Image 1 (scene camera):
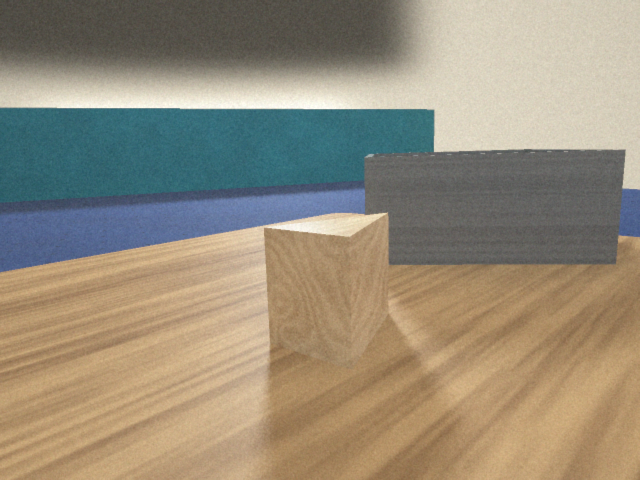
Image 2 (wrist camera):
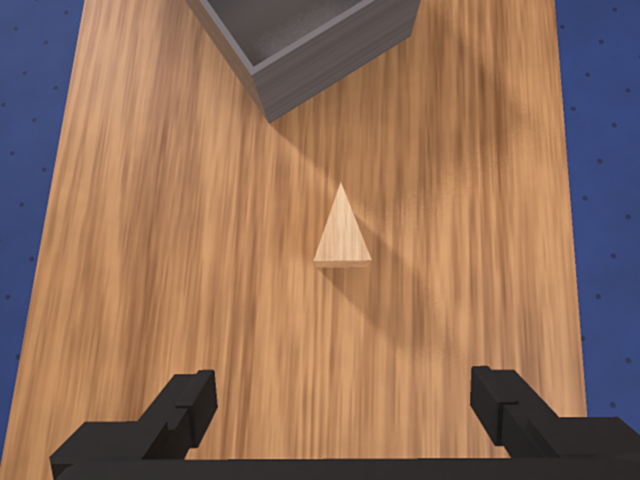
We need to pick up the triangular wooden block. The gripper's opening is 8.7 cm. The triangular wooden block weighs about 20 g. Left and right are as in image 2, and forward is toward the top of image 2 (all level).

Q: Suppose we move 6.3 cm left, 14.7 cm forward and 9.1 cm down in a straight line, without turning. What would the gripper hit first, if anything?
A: Nothing
